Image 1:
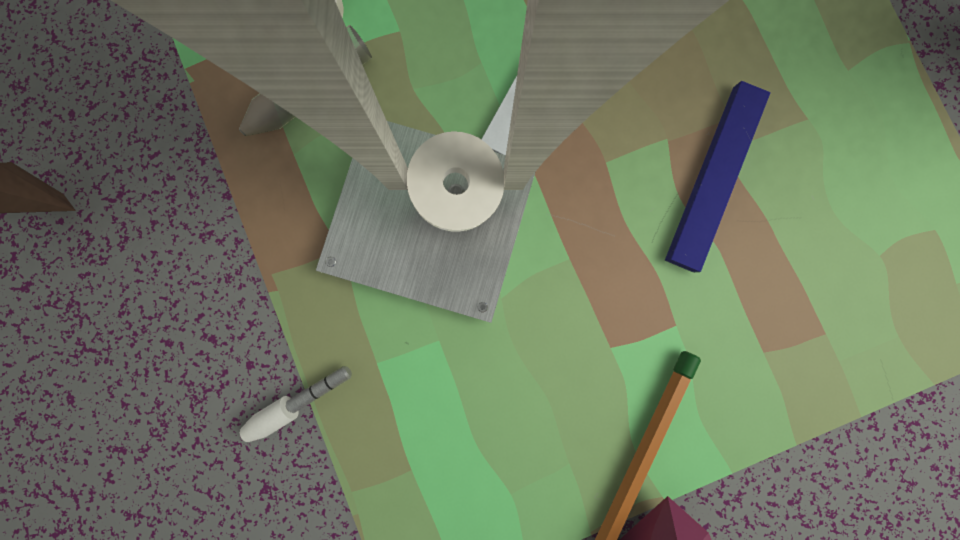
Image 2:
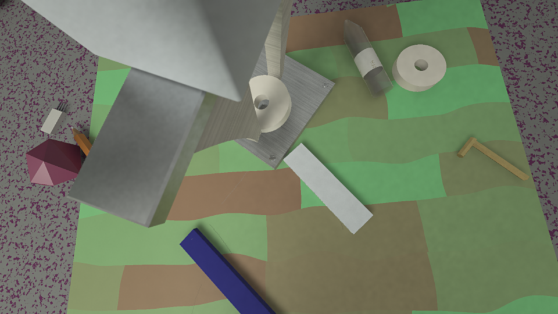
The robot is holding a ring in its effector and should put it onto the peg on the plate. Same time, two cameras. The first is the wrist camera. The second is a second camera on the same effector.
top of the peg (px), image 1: (456, 191)
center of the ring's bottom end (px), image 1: (455, 185)
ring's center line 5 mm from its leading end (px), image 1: (455, 182)
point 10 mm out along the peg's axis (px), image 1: (454, 183)
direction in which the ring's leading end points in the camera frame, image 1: [-0.11, -0.04, 0.99]
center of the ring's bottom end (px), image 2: (265, 106)
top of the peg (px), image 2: (263, 107)
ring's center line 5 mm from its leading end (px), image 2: (262, 103)
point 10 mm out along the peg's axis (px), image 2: (261, 101)
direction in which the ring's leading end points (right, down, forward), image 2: [0.22, 0.12, 0.97]
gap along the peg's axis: 2.7 mm
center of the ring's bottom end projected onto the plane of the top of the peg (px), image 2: (265, 108)
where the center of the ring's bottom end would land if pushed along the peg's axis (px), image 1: (455, 187)
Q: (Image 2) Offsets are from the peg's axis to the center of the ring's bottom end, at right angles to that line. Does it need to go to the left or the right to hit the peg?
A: left
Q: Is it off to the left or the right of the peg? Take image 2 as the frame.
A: right
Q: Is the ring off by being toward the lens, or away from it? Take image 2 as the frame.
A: Toward the lens, 1.0 mm.
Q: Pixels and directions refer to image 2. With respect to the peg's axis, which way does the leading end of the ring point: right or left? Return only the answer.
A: right
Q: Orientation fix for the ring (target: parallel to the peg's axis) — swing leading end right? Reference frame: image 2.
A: no
